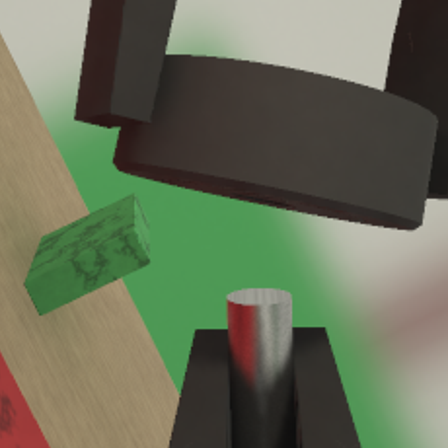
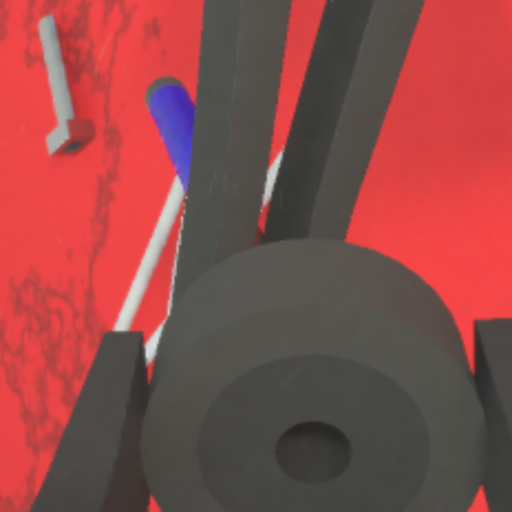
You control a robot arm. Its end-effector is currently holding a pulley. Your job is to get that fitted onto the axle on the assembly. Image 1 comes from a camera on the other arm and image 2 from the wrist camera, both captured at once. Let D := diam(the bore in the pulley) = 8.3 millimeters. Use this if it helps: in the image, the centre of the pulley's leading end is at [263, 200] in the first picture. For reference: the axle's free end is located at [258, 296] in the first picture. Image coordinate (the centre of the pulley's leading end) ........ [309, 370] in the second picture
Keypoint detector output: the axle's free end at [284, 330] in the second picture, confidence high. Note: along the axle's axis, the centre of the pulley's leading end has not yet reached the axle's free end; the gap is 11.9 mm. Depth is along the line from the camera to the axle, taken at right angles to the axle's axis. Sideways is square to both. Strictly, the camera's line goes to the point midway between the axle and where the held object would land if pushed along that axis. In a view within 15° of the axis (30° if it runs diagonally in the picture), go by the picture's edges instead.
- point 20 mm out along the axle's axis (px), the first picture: [253, 132]
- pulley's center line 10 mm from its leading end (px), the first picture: [278, 119]
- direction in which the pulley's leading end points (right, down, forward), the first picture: [-0.20, 0.96, -0.19]
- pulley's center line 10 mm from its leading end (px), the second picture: [312, 432]
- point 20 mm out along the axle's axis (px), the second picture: [333, 427]
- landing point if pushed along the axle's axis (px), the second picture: [282, 317]
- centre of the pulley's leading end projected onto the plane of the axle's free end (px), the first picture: [266, 300]
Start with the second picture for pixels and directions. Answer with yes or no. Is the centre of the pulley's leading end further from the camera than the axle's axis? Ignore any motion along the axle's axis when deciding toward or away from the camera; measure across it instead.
no
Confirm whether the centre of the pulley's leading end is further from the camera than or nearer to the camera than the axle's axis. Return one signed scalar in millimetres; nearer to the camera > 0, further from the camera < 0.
1.9
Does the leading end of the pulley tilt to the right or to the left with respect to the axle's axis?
right
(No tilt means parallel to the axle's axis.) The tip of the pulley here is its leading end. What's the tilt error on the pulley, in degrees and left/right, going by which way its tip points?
16° right
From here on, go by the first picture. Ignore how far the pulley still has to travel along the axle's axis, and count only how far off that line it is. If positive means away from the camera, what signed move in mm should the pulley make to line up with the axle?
+1.8 mm
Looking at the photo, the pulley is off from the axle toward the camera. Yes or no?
Yes
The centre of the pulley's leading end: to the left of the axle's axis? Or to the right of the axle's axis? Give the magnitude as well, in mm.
right, 0.9 mm
